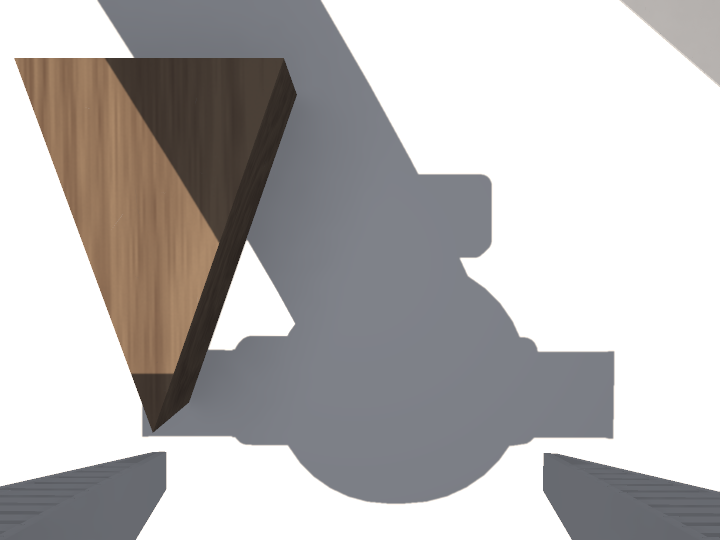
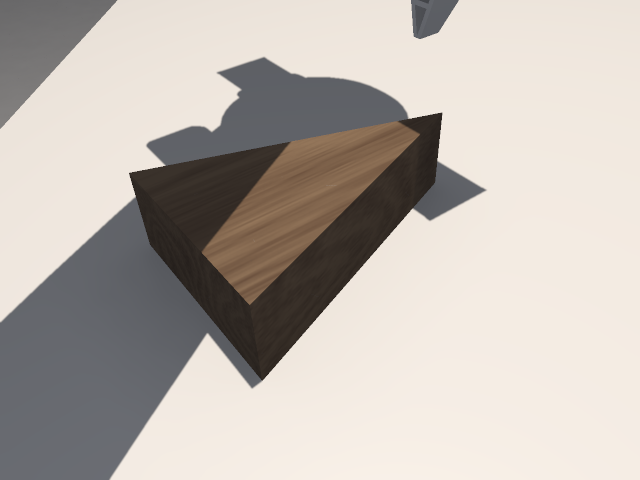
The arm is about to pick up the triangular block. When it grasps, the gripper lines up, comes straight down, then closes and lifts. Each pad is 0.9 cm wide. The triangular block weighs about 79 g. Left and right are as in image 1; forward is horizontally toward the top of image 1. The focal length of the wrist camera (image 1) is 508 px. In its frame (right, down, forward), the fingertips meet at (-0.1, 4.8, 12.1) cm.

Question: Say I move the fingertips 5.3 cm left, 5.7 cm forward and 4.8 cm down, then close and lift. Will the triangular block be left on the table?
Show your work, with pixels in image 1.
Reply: Open fingertips: (59, 239) and (331, 241)
Their height above the table: 0.9 cm
Way in: clear.
The fingers overlap it by 2.2 cm from their tips.
Width at the pads: 4.5 cm
Once gripped, the pads press on it about 20° from head-on.
Weight: about 79 g
Center of mass: (170, 191), 1.5 cm horizontally from the middle of where it's gripped
The pads can hold that.
Answer: No
